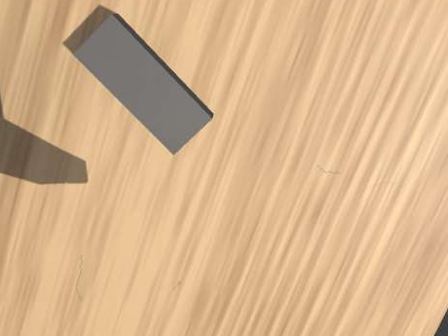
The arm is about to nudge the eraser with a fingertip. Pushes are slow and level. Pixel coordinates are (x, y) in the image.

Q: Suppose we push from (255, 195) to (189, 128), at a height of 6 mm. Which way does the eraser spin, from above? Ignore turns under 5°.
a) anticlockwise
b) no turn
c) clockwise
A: b
